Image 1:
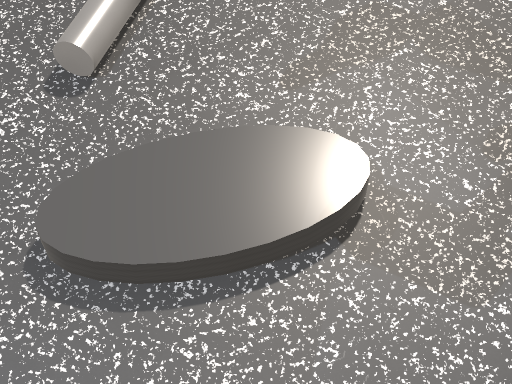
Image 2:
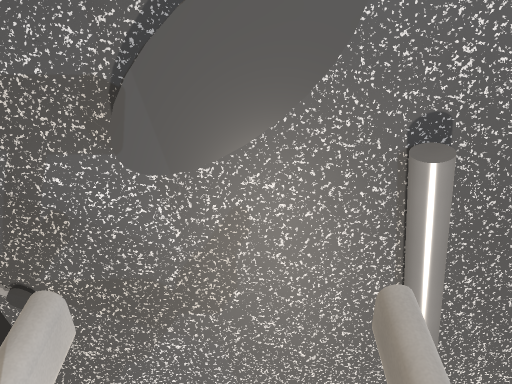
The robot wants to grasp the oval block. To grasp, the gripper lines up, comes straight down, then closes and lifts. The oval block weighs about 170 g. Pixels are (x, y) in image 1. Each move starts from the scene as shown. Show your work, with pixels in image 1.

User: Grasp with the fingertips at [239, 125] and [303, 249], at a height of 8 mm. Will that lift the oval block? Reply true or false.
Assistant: Way in: clear.
The fingers overlap it by 11 mm from their tips.
Width at the pads: 73 mm
Once gripped, the pads press on it about 10° from head-on.
Weight: about 170 g
Center of mass: [208, 200], 34 mm horizontally from the middle of where it's gripped
The pads can hold that.
Answer: true

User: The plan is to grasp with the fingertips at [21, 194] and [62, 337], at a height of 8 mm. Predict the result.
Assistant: Way in: clear.
The fingers overlap it by 11 mm from their tips.
They meet a corner or a slope.
That's too steep for friction to hold.
Answer: It slips out as the fingers close.

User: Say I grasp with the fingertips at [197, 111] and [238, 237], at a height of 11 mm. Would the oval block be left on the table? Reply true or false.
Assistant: Way in: a finger hits the oval block at [228, 232].
Answer: true

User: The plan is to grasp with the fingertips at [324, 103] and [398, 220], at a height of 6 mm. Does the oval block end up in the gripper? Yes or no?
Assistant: Way in: clear.
The fingers overlap it by 12 mm from their tips.
They meet a corner or a slope.
That's too steep for friction to hold.
Answer: No

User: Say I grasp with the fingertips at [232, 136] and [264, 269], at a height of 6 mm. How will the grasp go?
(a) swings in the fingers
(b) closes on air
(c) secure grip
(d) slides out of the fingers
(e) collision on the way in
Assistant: Way in: clear.
The fingers overlap it by 12 mm from their tips.
Width at the pads: 76 mm
Once gripped, the pads press on it head-on.
Weight: about 170 g
Center of mass: [208, 200], 20 mm horizontally from the middle of where it's gripped
The pads can hold that.
Answer: c

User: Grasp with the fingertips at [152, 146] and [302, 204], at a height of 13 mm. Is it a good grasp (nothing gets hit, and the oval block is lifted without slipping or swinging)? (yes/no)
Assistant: Way in: a finger hits the oval block at [141, 149].
Answer: no

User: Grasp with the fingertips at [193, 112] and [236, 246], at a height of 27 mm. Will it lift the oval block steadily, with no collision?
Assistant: Way in: clear.
Between the pads: nothing. They close 9 mm short of it.
Answer: No
